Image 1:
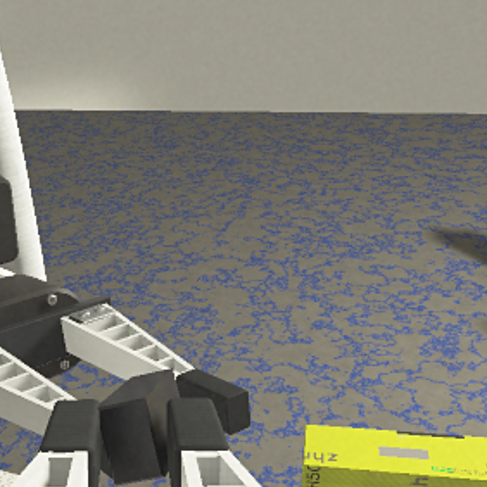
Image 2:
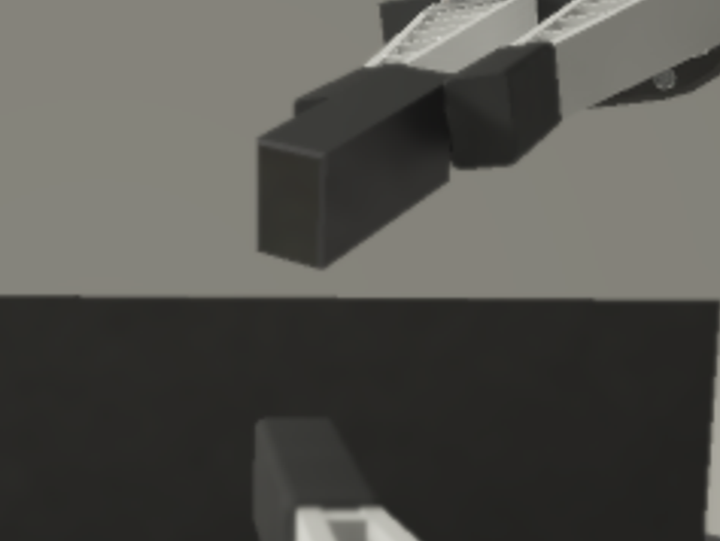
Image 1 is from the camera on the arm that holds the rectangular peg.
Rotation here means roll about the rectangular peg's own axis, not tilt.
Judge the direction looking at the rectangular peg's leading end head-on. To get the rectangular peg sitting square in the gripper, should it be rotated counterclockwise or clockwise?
Counterclockwise
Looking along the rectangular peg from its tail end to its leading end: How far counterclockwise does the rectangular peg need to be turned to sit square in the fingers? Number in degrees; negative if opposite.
-13.9
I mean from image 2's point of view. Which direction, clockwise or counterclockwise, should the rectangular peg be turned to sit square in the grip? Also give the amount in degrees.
Counterclockwise, 13.9°
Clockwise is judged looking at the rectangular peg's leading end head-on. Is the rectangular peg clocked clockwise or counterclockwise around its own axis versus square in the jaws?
Clockwise
